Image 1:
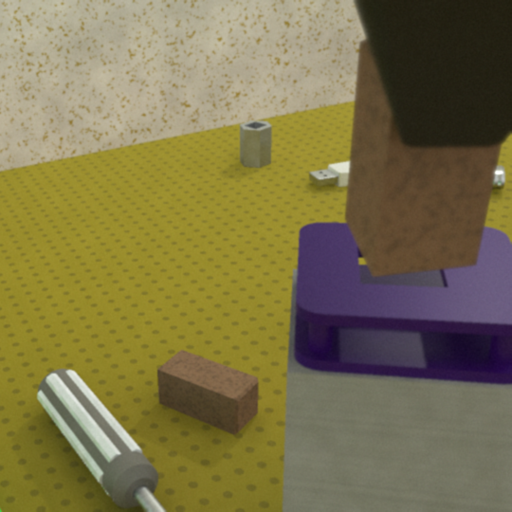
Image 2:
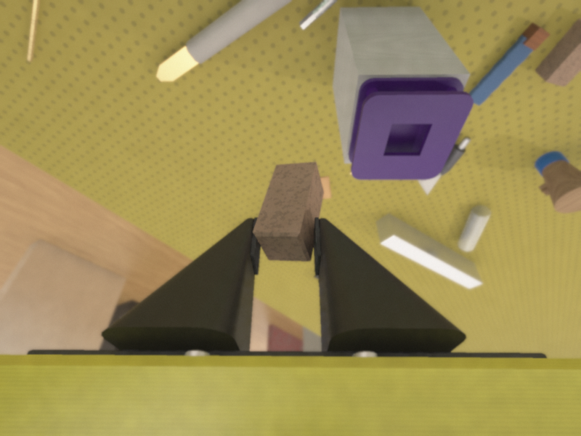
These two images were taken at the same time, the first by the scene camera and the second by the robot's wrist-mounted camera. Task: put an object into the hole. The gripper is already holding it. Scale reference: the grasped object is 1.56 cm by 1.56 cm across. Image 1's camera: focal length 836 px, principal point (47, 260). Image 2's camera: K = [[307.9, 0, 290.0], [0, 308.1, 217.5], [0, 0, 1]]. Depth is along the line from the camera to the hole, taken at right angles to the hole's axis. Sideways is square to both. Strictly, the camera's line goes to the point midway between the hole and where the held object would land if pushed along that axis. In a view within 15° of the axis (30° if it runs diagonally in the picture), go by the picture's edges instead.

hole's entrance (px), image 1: (400, 266)
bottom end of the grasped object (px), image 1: (406, 245)
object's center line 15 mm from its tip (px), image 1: (417, 167)
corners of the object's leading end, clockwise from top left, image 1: (351, 225), (434, 216), (466, 266), (376, 276)
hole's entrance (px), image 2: (406, 140)
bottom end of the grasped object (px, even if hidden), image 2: (301, 177)
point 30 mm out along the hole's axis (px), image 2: (423, 186)
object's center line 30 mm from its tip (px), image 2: (284, 239)
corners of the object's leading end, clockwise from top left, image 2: (279, 164), (314, 162), (321, 188), (289, 190)
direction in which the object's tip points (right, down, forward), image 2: [0.20, -0.76, 0.61]
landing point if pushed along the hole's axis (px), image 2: (300, 131)
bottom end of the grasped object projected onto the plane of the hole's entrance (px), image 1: (391, 393)
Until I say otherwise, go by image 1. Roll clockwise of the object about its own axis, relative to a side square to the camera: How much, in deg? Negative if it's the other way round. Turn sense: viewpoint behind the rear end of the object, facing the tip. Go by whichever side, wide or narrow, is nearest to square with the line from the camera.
-22.6
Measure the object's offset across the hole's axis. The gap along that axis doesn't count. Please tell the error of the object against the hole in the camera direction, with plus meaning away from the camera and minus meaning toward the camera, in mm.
-49 mm
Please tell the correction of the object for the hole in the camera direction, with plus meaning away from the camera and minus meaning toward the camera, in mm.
+49 mm
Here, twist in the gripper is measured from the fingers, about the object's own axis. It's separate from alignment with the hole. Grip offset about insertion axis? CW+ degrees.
-14.6°
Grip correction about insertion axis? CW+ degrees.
+14.6°
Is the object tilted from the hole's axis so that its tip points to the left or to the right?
left
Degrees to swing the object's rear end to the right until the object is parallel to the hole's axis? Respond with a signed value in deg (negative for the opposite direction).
-1.7
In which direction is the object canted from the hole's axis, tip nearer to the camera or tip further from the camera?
further
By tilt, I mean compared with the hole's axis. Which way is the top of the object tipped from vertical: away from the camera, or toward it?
toward
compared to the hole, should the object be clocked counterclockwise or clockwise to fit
clockwise
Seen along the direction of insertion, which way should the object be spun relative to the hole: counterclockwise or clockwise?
It should be spun clockwise.
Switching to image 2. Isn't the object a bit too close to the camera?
Yes
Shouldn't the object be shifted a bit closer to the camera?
No
